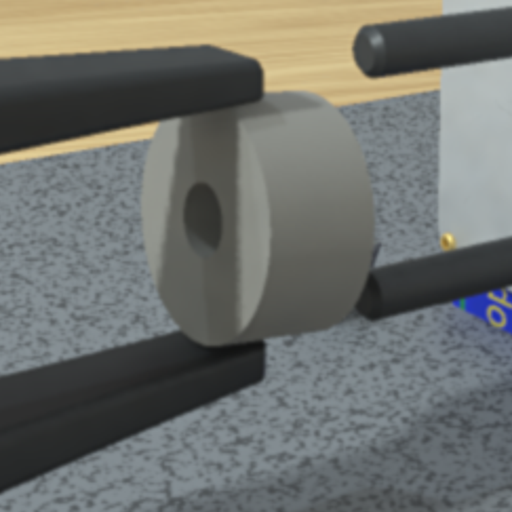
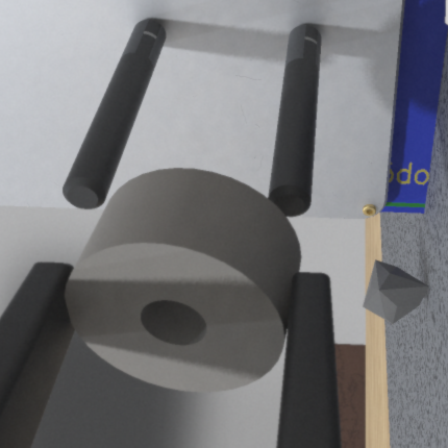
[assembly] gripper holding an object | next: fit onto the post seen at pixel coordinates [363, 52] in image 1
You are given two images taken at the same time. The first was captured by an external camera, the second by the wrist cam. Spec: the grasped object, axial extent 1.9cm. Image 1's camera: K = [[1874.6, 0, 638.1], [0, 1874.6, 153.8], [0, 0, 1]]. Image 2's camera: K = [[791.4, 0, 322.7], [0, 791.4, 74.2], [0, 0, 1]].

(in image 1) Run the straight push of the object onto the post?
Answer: No. Tilt the object's tail end 6° toward the bottom of the picture, pivoting on its leading end. Move the object 24 mm toward the top of the picture and 10 mm to the near side. Then push it straight on.
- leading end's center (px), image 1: (306, 211)
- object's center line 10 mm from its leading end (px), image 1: (253, 215)
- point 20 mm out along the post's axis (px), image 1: (257, 67)
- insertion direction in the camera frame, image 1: [0.74, -0.15, 0.65]
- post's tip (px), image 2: (82, 197)
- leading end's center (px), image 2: (201, 244)
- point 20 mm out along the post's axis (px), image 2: (52, 271)
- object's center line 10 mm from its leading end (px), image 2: (187, 283)
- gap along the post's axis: 10 mm
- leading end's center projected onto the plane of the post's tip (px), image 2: (209, 209)
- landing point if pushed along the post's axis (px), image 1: (355, 201)
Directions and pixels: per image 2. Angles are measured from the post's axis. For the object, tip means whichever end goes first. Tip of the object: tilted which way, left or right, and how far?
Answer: 6° to the right
